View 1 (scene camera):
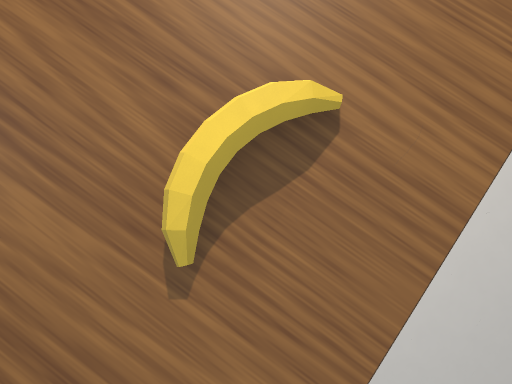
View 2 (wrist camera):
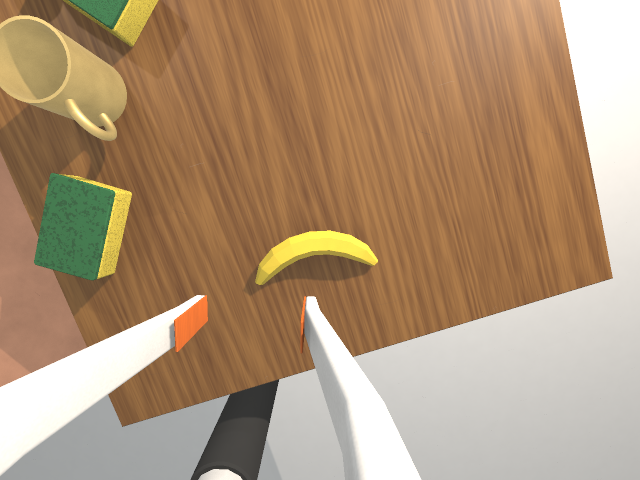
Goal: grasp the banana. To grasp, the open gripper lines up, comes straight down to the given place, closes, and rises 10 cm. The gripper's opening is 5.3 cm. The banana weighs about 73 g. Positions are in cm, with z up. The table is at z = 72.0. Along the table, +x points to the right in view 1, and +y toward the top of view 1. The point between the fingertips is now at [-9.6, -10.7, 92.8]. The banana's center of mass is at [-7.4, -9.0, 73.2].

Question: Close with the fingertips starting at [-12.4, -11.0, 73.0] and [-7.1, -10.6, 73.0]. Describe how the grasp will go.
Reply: It's held firmly, and lifts cleanly.
